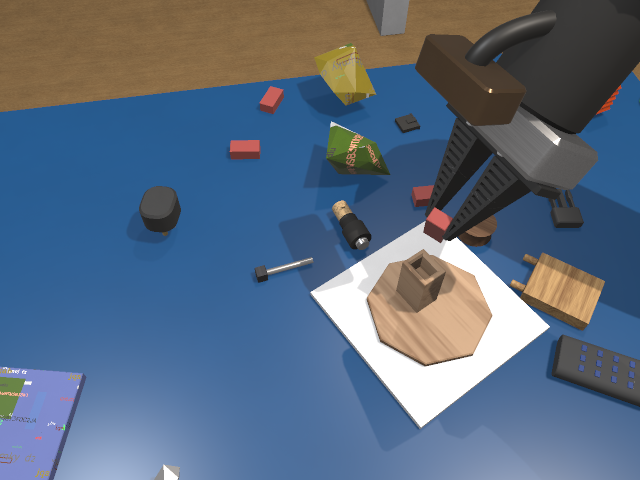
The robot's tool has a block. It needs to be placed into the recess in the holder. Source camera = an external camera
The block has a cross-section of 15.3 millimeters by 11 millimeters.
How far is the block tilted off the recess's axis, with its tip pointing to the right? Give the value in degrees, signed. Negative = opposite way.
+0.1
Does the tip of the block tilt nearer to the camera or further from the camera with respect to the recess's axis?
Further
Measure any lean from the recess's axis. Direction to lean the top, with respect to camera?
Away from the camera.
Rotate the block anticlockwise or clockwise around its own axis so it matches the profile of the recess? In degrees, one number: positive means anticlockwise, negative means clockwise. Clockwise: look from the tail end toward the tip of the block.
-17.7
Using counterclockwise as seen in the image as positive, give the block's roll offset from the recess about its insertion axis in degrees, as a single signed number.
17.7
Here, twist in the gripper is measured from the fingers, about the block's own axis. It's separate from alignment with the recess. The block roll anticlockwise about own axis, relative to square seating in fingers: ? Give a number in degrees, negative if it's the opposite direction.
+26.3
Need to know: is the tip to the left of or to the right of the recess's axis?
Right
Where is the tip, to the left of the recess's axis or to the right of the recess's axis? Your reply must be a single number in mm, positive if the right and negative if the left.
+1.2
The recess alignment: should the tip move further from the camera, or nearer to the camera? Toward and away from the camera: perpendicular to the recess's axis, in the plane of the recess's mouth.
Nearer
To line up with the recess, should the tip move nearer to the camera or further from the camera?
Nearer
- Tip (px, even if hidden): (435,232)
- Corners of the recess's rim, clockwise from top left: (410,263), (423,255), (438,270), (425,278)
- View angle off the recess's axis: 34.0 degrees
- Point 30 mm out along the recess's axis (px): (430,244)
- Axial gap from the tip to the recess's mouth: 29.5 mm
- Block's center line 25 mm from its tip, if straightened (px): (441,211)
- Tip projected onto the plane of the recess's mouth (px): (429,254)
